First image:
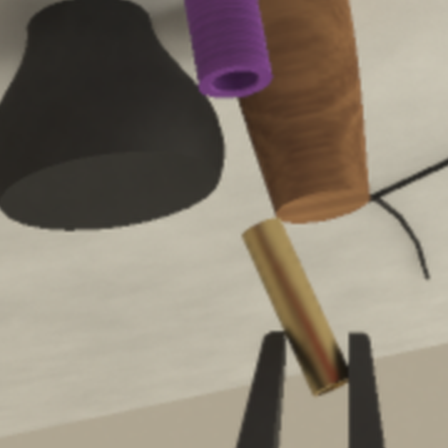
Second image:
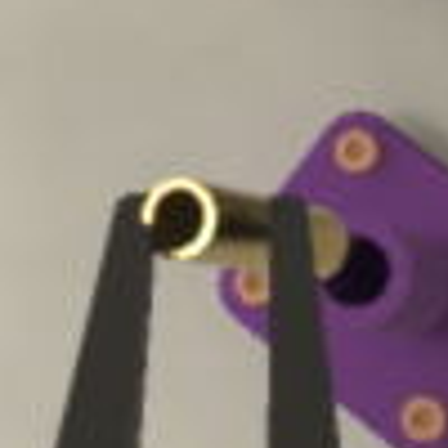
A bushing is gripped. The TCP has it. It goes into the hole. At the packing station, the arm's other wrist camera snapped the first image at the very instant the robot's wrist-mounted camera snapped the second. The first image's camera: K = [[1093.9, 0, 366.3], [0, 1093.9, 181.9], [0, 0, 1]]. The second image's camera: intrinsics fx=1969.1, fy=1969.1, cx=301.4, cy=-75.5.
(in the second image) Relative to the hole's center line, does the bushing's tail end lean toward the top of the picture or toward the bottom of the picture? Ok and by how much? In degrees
1 deg up
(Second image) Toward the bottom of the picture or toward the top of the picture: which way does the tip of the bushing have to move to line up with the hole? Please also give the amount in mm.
1 mm down
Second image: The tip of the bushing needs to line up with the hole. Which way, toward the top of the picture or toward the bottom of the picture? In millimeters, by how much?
1 mm down
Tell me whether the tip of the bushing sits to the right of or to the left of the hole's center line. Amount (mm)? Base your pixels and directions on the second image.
0 mm
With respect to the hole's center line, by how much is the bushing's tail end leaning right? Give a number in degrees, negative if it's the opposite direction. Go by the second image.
-13
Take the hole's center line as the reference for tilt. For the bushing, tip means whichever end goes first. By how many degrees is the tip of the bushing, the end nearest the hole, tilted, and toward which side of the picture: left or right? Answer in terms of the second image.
13° to the right
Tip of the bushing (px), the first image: [261, 228]
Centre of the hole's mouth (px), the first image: [235, 82]
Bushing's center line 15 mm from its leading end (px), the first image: [299, 312]
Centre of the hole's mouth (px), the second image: [355, 271]
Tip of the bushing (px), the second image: [314, 243]
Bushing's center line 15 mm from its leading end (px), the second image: [245, 230]
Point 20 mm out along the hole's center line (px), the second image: [322, 260]
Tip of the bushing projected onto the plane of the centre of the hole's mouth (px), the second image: [356, 258]
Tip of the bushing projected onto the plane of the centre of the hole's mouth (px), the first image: [235, 85]
